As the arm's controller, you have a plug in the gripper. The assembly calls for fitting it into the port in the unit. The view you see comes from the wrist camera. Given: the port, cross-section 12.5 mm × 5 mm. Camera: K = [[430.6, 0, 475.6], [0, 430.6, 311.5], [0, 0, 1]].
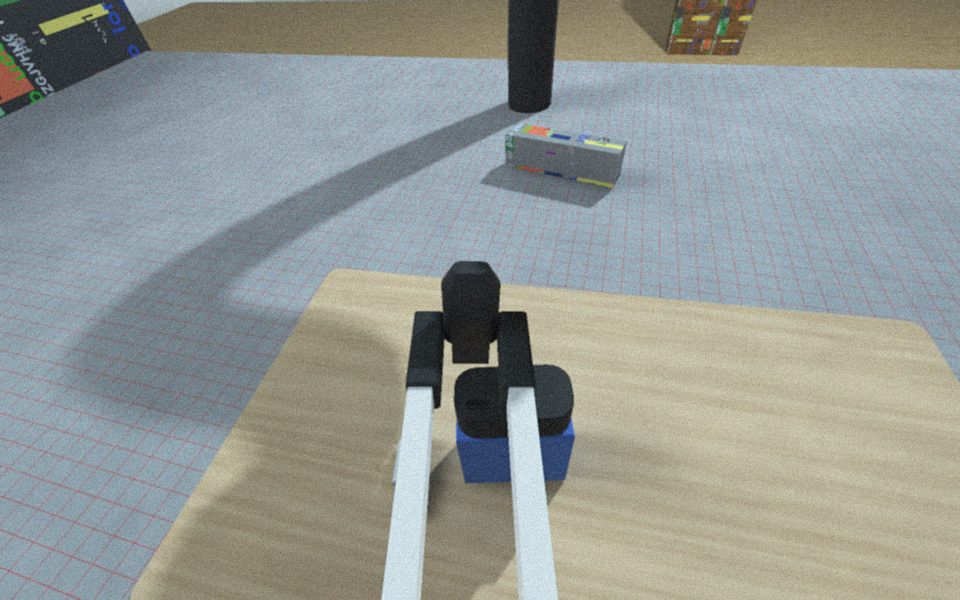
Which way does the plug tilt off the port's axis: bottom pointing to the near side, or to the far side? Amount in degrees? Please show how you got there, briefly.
Bottom at [470, 359]
30 mm back along its center line: [470, 293]
If it were straight, that would be at [462, 295]
The difference has a component of 2.0 px to the far side
At about 2.55 px/mm, that's 2.0 / 2.55 = 0.8 mm
Its tail end leans asin(0.8 / 30) = 2° that way, so its bottom points to the near side
Final answer: near side, 2°
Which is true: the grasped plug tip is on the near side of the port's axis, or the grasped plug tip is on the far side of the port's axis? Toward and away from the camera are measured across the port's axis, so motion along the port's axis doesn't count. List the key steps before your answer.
Bottom at [470, 359], port at [479, 404]
Gap along the axis ≈ 55.9 mm
Pushed straight in, it lands at [480, 436]
Its miss has a component of 31.9 px to the near side
Scale that way ≈ 2.07 px/mm
Offset = 31.9 / 2.07 = 15.4 mm
Final answer: near side
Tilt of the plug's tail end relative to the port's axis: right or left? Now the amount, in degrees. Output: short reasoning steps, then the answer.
Bottom at [470, 359]
30 mm back along its center line: [470, 293]
If it were straight, that would be at [462, 295]
The difference has a component of 8.6 px right
At about 3.58 px/mm, that's 8.6 / 3.58 = 2.4 mm
Its tail end leans asin(2.4 / 30) = 5° that way, so its bottom points left
Final answer: right, 5°
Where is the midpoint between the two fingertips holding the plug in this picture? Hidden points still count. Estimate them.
[470, 324]
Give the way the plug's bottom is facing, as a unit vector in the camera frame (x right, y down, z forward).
[-0.01, 0.69, 0.72]
